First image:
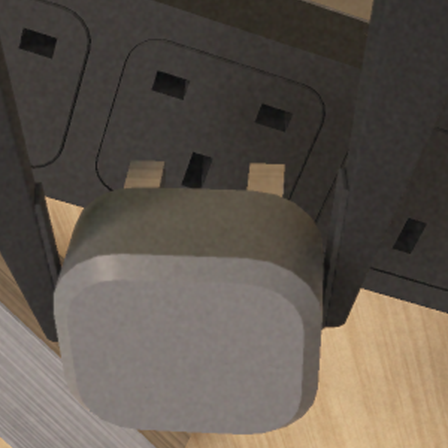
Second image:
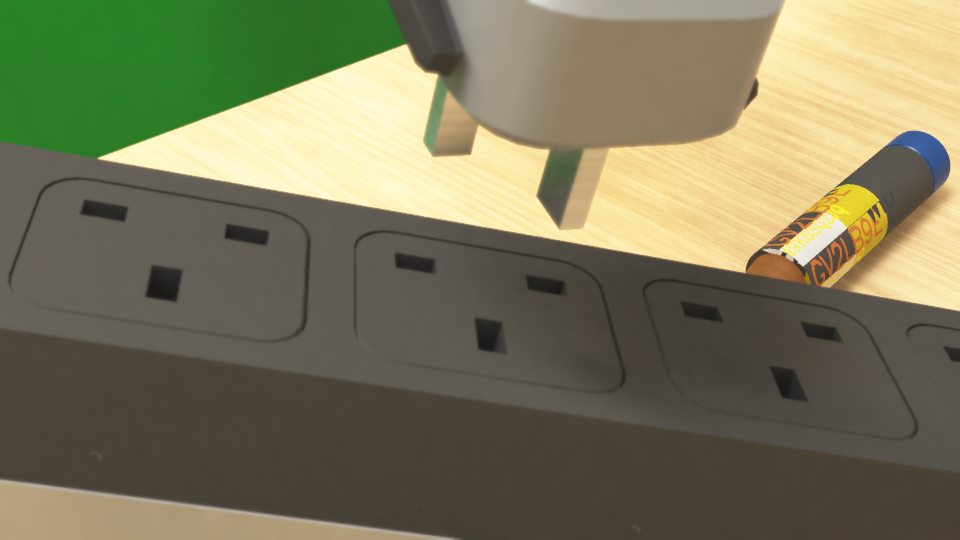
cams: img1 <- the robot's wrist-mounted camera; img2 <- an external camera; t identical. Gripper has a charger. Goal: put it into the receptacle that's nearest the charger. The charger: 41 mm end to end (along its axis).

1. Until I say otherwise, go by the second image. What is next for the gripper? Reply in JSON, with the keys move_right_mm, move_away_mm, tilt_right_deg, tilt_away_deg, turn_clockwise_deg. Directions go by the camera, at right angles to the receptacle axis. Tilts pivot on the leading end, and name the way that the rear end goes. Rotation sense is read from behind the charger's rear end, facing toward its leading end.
{"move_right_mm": -1.9, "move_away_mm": 1.3, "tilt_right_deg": 1, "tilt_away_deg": 5, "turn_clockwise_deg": 20}
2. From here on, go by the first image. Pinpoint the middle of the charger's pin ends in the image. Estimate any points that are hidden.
(209, 211)
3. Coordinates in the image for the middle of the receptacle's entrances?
(208, 141)
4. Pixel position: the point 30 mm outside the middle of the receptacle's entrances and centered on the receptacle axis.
(203, 219)
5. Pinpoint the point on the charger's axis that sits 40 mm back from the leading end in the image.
(187, 356)
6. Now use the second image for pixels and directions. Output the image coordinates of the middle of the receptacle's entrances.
(486, 307)
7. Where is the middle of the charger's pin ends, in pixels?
(537, 184)
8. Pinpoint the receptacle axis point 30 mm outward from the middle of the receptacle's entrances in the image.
(537, 141)
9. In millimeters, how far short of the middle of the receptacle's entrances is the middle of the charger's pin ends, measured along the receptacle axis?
24.0 mm
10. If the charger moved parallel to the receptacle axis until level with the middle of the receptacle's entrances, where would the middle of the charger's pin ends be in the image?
(496, 315)
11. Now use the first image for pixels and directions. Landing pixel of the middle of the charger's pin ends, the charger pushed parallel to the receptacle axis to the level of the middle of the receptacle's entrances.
(212, 150)
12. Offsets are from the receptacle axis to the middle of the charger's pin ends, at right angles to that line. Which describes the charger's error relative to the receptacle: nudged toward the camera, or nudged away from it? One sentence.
It's nudged away from the camera.
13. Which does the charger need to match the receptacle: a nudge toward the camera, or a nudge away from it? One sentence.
It needs a nudge toward the camera.
